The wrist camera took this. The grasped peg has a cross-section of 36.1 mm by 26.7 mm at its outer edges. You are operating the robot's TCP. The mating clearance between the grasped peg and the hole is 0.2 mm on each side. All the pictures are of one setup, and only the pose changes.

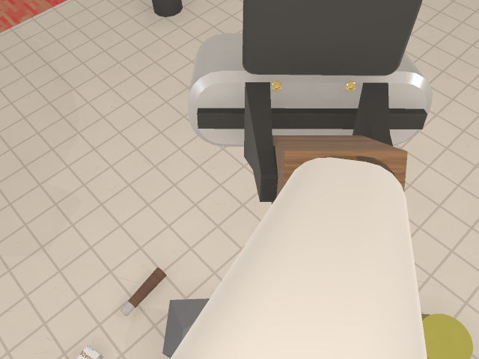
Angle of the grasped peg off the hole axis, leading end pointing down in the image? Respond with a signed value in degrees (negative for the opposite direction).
-7
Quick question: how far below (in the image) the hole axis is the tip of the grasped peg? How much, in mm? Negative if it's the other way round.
-0.9
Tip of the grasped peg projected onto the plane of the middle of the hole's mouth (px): (335, 194)

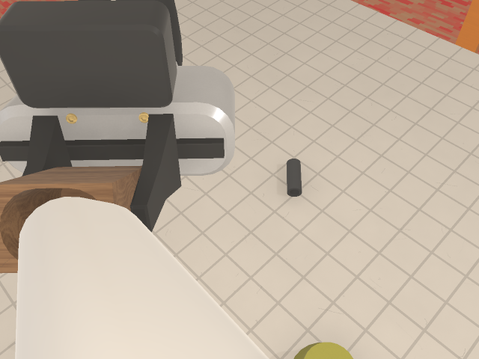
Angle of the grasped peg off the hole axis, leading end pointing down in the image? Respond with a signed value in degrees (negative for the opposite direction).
-3
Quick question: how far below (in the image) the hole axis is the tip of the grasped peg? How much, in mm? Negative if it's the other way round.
+1.0
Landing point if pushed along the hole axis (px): (100, 231)

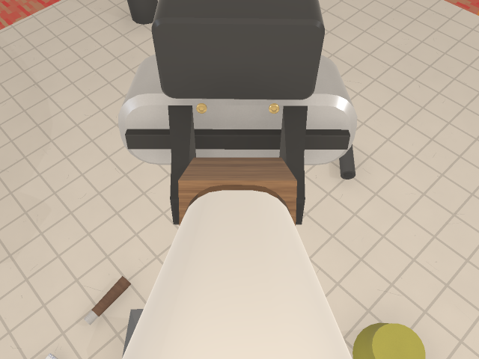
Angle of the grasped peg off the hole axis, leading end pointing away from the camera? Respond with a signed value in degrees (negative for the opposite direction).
0
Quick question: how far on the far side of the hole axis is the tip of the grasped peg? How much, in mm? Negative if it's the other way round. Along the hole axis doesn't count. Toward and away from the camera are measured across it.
0.0
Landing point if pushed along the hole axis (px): (237, 224)

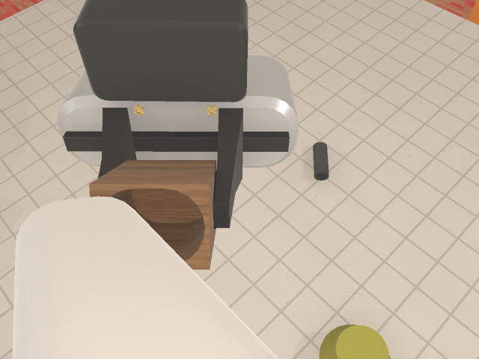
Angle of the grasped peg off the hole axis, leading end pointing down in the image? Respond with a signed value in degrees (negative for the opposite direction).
0
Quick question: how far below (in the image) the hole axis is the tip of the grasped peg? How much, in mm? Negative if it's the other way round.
-1.0
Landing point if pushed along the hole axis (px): (100, 225)

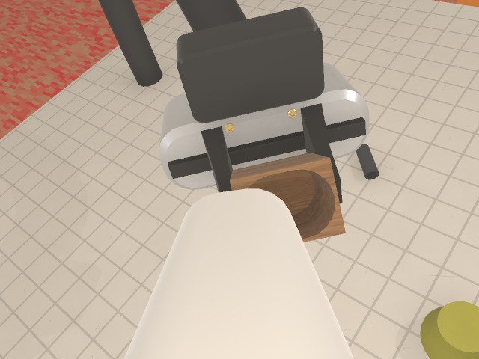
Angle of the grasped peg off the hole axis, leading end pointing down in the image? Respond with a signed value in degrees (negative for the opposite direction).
-6
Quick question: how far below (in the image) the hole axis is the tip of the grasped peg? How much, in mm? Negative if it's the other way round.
+3.1
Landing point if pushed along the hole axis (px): (238, 214)

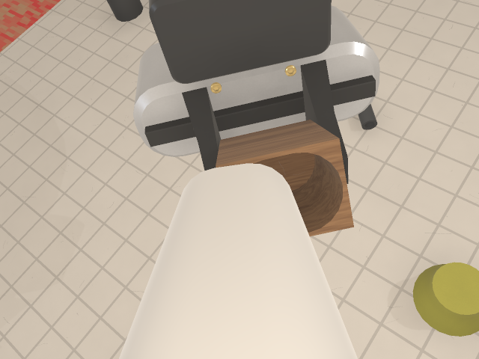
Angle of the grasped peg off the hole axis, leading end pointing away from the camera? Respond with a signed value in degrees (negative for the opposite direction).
-2
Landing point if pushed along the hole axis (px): (236, 204)

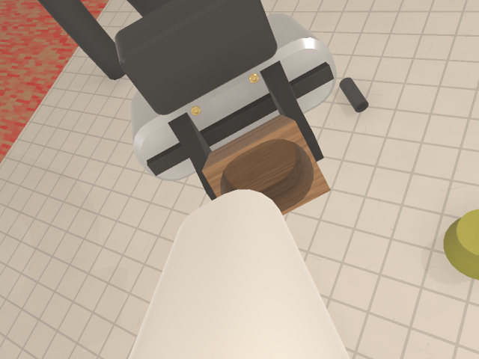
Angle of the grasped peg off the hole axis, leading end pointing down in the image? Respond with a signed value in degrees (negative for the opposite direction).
+1
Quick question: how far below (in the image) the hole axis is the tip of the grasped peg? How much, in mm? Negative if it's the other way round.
+13.0
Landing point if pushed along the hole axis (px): (231, 213)

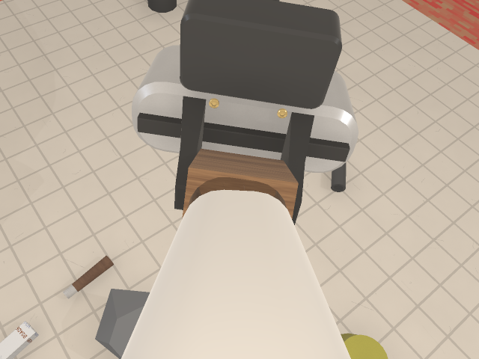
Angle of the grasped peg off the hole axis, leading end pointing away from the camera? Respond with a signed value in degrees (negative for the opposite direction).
0
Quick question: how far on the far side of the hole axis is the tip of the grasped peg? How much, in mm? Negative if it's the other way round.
0.0
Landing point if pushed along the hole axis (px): (237, 215)
